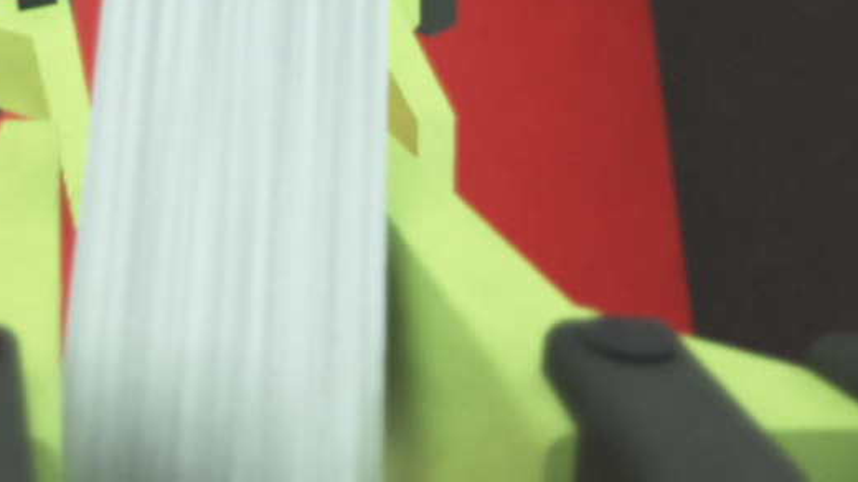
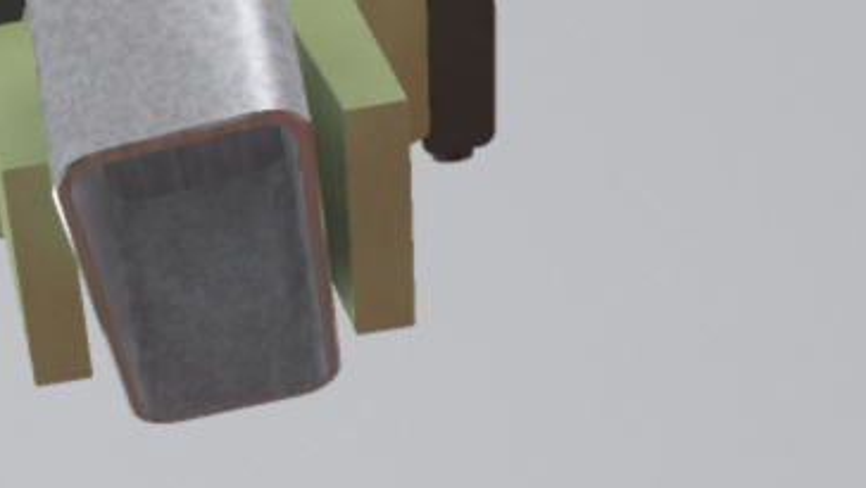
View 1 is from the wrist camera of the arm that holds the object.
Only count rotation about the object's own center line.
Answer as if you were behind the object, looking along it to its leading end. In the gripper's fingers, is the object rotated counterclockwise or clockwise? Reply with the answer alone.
Clockwise
